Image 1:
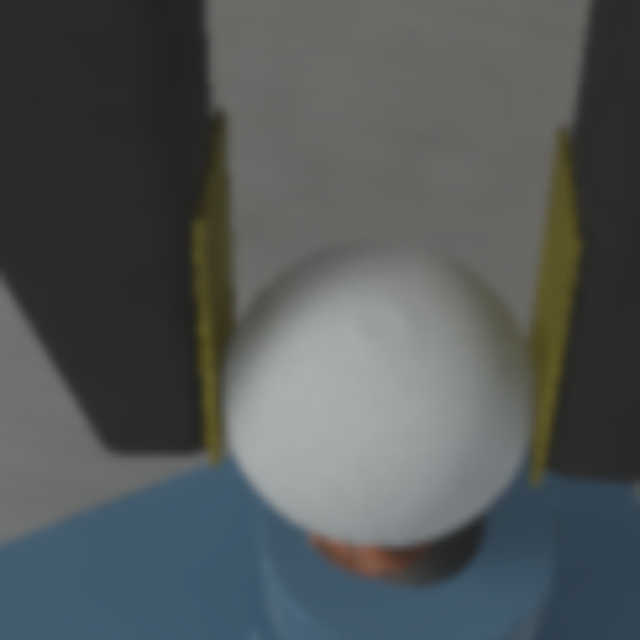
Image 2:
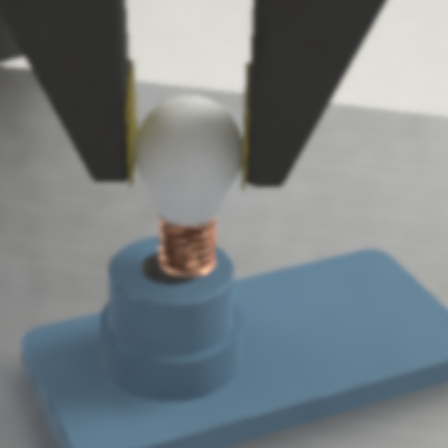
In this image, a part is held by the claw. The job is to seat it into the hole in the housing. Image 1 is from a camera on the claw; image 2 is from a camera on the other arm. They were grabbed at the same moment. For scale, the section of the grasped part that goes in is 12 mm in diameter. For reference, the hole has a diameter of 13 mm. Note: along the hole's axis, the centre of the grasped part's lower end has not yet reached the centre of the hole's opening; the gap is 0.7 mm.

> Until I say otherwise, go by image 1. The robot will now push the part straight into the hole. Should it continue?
Not yet. Swing the part's top 6 degrees away from the viewer, pivoting on its lower end. Move the part 3 mm to the right. Then slide it straight in.
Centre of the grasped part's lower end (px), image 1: [373, 515]
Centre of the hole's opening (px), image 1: [411, 519]
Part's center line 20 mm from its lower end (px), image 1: [377, 424]
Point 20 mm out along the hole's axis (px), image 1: [423, 407]
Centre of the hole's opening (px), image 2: [171, 267]
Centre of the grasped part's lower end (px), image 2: [187, 264]
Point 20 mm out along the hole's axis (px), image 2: [171, 183]
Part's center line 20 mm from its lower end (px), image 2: [188, 176]
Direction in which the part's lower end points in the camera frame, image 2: [-0.01, 0.94, 0.35]
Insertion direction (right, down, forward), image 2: [-0.01, 0.90, 0.44]
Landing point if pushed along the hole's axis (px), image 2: [187, 267]
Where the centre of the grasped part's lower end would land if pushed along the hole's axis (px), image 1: [372, 518]
